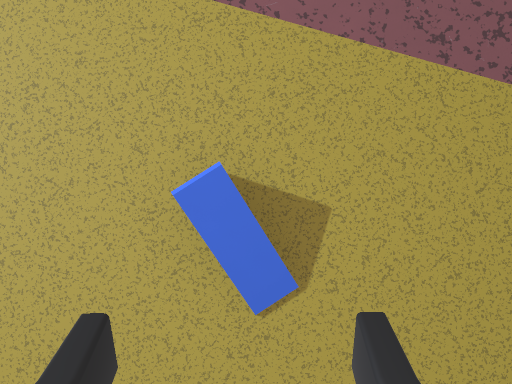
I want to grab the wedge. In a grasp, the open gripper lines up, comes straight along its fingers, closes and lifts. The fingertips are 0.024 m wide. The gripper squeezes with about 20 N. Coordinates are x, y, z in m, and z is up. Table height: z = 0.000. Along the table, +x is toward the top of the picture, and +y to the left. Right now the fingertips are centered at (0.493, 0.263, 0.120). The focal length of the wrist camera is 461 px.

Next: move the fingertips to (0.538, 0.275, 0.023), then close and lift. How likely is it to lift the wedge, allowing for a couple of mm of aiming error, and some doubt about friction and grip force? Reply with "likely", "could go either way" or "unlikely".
could go either way

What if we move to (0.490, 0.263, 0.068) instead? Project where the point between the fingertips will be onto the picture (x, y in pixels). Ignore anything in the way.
(240, 323)

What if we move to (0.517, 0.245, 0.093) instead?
(284, 264)

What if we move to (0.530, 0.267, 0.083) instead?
(230, 231)
